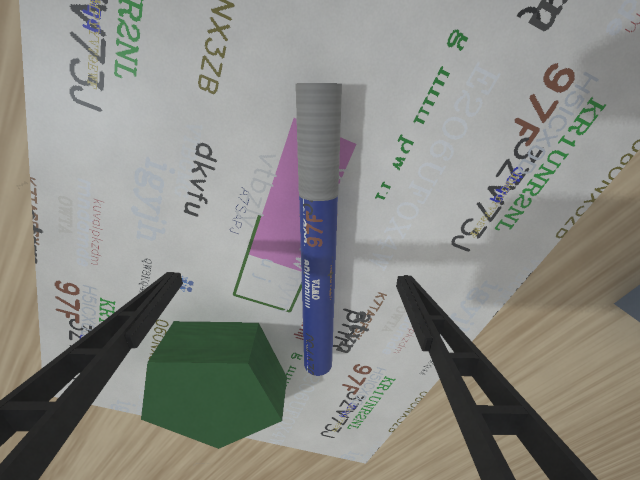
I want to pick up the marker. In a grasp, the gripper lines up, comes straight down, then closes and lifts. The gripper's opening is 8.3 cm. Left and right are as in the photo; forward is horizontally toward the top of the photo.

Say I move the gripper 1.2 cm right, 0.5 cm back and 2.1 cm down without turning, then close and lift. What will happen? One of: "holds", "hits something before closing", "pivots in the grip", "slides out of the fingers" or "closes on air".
holds
